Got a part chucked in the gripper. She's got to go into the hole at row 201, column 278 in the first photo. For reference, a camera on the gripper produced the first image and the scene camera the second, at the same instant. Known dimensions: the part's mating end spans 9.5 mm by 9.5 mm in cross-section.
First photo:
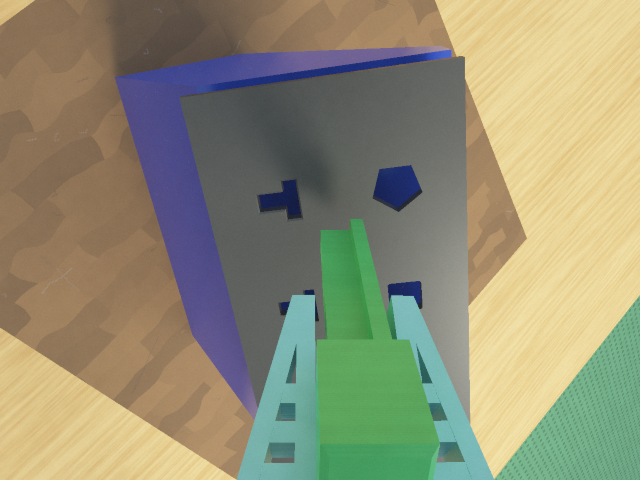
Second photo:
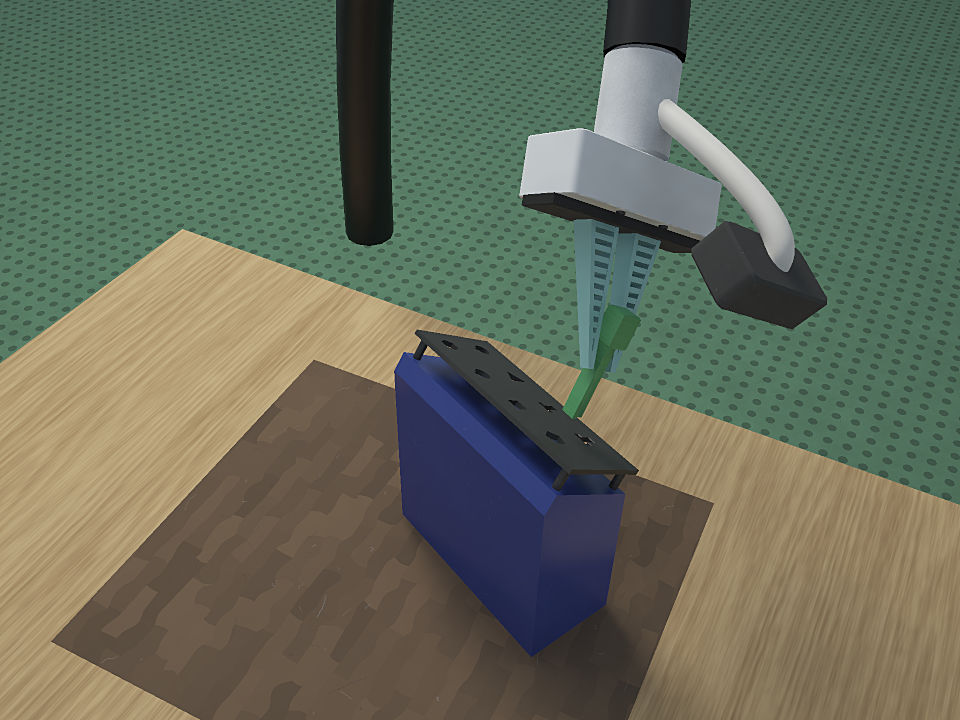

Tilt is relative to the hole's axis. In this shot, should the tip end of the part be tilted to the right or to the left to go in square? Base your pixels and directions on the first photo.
It should be tilted to the right.

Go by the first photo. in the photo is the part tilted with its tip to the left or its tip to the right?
left

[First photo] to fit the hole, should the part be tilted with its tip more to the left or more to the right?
right

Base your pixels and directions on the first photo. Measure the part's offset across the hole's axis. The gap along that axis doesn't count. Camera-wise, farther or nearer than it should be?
Farther

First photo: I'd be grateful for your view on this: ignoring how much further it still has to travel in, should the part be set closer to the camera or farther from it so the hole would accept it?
closer

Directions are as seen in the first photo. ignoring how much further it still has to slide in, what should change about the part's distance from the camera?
make it closer

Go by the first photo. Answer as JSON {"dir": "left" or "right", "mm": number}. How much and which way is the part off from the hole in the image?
{"dir": "right", "mm": 16.2}

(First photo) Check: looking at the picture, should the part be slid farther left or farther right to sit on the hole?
Farther left

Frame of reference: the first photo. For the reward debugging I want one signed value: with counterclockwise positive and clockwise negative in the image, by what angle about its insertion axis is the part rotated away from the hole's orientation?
-9°

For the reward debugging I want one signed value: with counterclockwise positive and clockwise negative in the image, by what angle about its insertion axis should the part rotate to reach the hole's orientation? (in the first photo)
9°
